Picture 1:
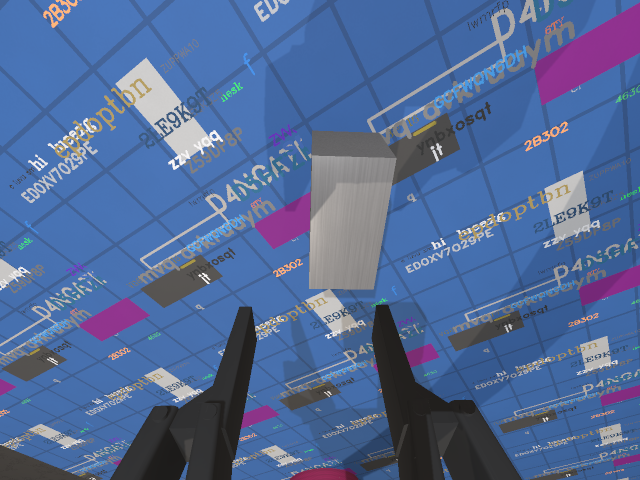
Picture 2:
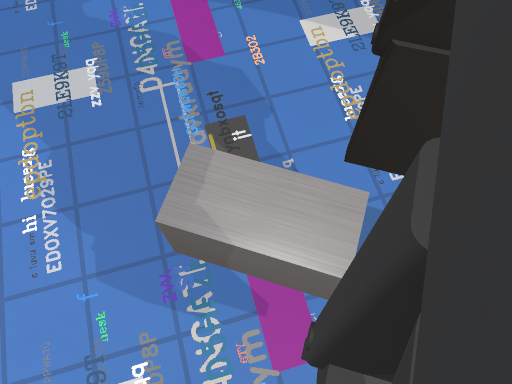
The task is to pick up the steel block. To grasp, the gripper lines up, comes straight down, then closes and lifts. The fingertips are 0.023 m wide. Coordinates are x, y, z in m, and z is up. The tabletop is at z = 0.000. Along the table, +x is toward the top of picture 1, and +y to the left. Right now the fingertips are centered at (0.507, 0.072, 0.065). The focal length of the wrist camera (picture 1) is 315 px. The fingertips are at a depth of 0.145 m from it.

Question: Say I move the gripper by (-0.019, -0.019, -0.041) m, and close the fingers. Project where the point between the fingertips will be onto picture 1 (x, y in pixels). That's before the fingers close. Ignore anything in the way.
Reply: (345, 292)

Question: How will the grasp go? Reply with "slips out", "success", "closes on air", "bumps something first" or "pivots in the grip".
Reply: closes on air
